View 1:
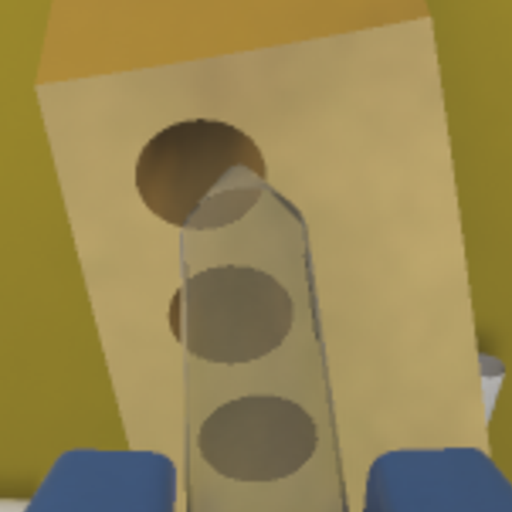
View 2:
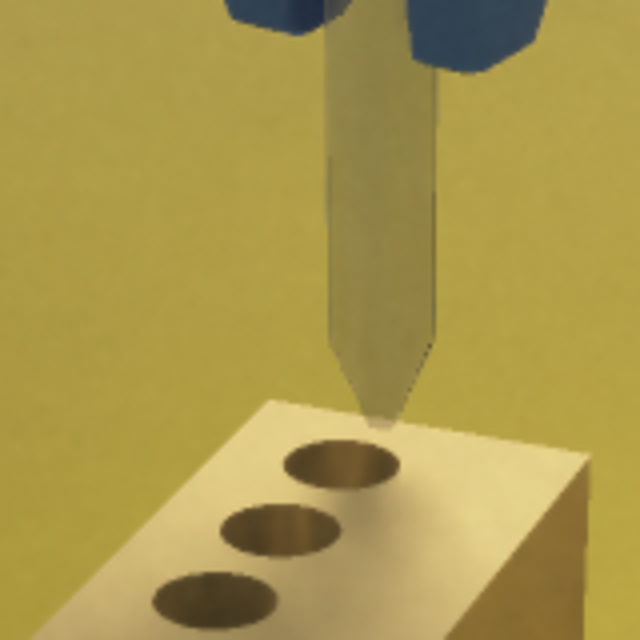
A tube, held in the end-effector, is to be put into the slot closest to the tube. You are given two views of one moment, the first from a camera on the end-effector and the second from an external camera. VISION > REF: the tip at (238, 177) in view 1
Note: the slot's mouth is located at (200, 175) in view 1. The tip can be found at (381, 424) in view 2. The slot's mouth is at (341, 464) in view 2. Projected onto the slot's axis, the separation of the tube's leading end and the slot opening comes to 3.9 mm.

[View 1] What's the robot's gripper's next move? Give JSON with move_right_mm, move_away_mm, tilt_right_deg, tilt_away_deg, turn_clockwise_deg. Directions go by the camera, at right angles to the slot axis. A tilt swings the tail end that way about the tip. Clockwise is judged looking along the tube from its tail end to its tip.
{"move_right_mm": -3.0, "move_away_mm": 2.0, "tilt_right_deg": -1, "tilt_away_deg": -3, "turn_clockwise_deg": 0}
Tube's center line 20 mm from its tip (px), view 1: (252, 334)
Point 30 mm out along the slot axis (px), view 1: (202, 401)
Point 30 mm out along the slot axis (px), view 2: (341, 145)
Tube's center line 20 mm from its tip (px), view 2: (381, 217)
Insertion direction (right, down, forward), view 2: [-0.02, 0.82, 0.57]
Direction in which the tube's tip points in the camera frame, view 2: [-0.01, 0.79, 0.61]
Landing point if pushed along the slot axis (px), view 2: (381, 463)
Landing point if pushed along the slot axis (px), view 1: (237, 153)
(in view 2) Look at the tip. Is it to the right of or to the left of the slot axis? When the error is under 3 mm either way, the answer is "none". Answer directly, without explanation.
Right
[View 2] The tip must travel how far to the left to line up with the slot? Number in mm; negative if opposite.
3.6
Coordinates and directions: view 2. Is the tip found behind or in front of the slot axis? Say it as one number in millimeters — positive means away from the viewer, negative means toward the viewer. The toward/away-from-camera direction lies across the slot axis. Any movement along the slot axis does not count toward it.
0.2
